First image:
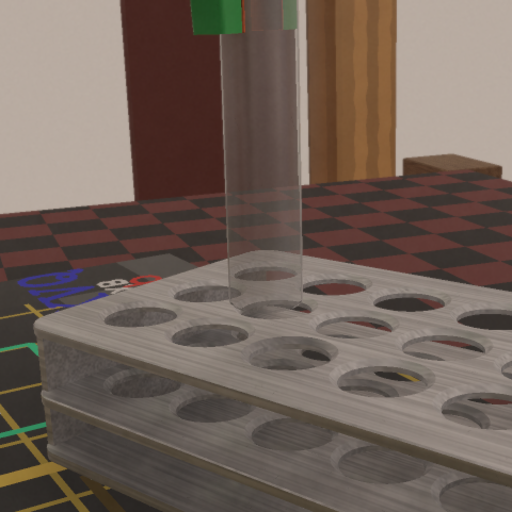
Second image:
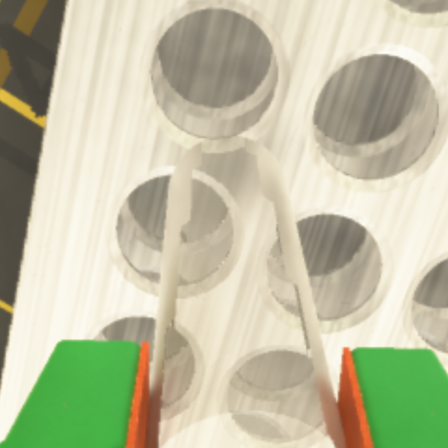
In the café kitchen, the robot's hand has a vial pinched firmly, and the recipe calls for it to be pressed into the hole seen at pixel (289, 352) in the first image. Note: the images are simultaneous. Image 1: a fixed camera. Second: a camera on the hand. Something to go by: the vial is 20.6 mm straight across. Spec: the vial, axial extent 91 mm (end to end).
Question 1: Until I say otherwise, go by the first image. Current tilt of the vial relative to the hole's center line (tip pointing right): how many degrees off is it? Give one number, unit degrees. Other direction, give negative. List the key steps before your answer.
Tip at (266, 303)
50 mm back along its center line: (261, 122)
If it were straight, that would be at (259, 122)
The difference has a component of 1.6 px right
At about 3.78 px/mm, that's 1.6 / 3.78 = 0.4 mm
Its back end leans asin(0.4 / 50) = 0° that way
Answer: 0
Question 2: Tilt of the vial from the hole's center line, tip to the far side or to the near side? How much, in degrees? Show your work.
If it were straight, the vial would be seen about 73° from end-on
It's seen about 74° from end-on
Its back end leans 74 - 73 = 1° to the far side, so its tip points to the near side
Answer: Near side, 1°
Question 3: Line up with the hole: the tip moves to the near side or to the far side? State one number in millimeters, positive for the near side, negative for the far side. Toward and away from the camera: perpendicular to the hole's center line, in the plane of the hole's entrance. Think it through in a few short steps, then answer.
The first image: tip at (266, 303), hole at (289, 352)
The second image: tip at (227, 192), hole at (174, 235)
Let g be the gap along the axis, d the offset away from the first image's camera, and s the offset to the right in the first image
s ≈ -6.0 mm
In the first image it looks 13.9 mm out along the axis: 0.94 g + 0.35 d = 13.9
In the second image it looks 8.3 mm across the axis (right is positive): 0.83 d + 0.55 s = 8.3
Solving: g = 9.6 mm, d = 14.0 mm
Answer: 14.0
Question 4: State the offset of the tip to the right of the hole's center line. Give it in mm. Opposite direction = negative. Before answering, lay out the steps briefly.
Tip at (266, 303), hole at (289, 352)
Gap along the axis ≈ 9.7 mm
Pushed straight in, it lands at (267, 335)
Its miss has a component of 21.7 px left
Scale that way ≈ 3.64 px/mm
Offset = 21.7 / 3.64 = 6.0 mm
Answer: -6.0
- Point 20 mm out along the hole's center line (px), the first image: (287, 280)
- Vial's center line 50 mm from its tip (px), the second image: (235, 317)
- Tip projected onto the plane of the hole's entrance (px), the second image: (227, 175)
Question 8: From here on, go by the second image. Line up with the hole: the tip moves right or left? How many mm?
Left, 9.1 mm
